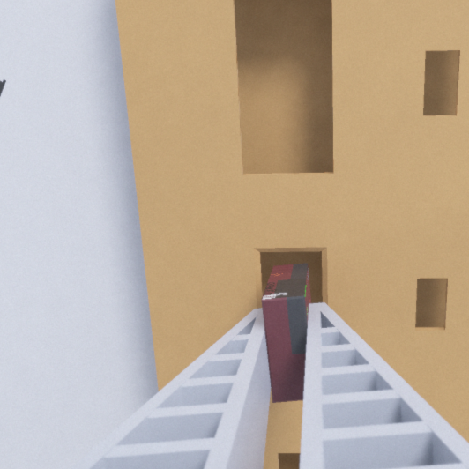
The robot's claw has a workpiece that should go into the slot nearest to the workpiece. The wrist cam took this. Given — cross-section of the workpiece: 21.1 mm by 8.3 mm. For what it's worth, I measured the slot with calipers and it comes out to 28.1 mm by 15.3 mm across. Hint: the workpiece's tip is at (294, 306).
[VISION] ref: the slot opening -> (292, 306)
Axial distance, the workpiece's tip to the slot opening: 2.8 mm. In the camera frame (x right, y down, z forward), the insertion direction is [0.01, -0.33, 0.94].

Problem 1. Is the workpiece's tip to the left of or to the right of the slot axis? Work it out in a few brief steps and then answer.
Tip at (294, 306), slot at (292, 306)
Gap along the axis ≈ 2.8 mm
Pushed straight in, it lands at (295, 301)
Its miss has a component of 2.5 px to the right
Scale that way ≈ 3.98 px/mm
Offset = 2.5 / 3.98 = 0.6 mm
Final answer: Right

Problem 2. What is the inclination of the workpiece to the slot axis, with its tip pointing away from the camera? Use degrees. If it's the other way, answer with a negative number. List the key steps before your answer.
Tip at (294, 306)
30 mm back along its center line: (289, 342)
If it were straight, that would be at (288, 359)
The difference has a component of 16.1 px nearer to the camera
At about 4.5 px/mm, that's 16.1 / 4.5 = 3.6 mm
Its back end leans asin(3.6 / 30) = 7° that way, so its tip points further from the camera
Final answer: 7

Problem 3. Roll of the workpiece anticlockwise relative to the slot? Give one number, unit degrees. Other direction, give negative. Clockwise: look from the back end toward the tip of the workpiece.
4

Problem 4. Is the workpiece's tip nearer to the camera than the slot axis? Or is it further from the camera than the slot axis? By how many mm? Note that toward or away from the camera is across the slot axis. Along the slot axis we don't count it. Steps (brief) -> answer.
Tip at (294, 306), slot at (292, 306)
Gap along the axis ≈ 2.8 mm
Pushed straight in, it lands at (295, 301)
Its miss has a component of 4.8 px nearer to the camera
Scale that way ≈ 3.71 px/mm
Offset = 4.8 / 3.71 = 1.3 mm
Final answer: 1.3 mm nearer

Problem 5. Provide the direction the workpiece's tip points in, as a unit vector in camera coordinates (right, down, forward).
[0.01, -0.21, 0.98]
